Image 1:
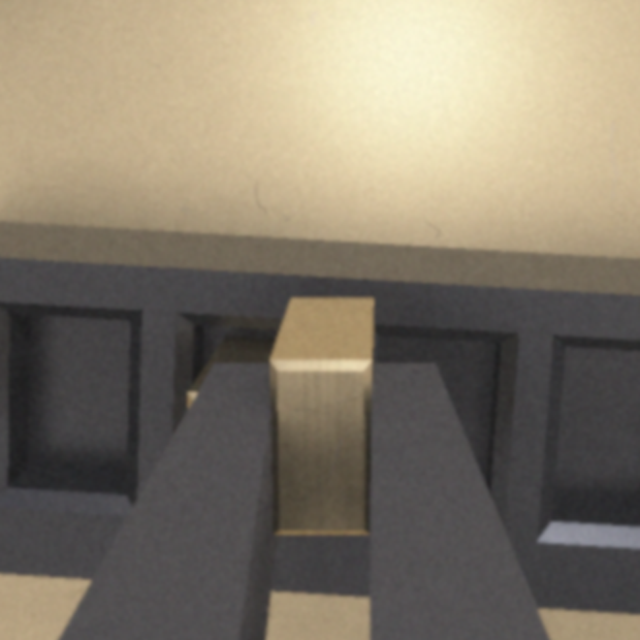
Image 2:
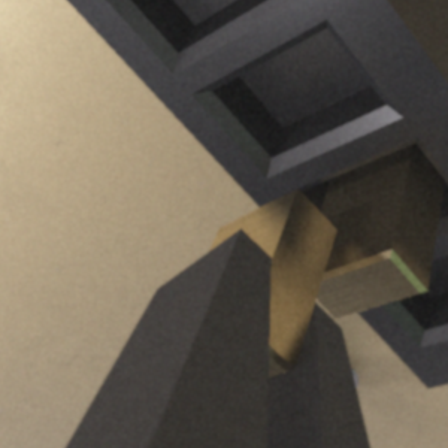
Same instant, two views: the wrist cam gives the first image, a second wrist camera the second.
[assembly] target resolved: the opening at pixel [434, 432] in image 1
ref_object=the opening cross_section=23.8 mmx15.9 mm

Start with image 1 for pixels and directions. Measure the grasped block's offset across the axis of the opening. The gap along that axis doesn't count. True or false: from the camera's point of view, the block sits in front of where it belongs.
True
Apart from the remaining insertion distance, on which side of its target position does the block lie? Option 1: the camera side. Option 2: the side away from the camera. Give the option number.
1
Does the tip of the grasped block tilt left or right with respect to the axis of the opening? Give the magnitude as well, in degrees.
left, 2°
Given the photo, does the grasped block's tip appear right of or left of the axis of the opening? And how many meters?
left, 0.013 m
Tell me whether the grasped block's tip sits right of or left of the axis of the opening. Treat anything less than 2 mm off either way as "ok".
left
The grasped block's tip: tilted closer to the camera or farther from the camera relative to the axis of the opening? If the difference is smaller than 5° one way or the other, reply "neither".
neither
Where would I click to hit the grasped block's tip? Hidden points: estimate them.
(333, 368)
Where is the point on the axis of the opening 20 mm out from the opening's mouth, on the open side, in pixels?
(438, 489)
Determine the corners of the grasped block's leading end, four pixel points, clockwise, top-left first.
(298, 302), (367, 302), (367, 432), (299, 432)
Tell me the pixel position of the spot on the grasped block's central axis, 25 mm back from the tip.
(323, 438)
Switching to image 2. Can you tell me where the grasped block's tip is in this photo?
(277, 225)
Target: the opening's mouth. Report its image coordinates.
(294, 105)
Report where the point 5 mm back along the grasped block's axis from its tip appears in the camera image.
(269, 247)
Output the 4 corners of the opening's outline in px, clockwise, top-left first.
(208, 98), (323, 35), (384, 113), (268, 166)
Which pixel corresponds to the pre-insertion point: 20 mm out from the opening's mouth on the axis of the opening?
(260, 190)
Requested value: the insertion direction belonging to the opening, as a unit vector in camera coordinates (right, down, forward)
[0.24, -0.64, 0.73]
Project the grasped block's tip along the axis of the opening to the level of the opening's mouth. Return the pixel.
(292, 183)
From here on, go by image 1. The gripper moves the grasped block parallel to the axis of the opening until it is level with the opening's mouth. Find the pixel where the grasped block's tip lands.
(338, 347)
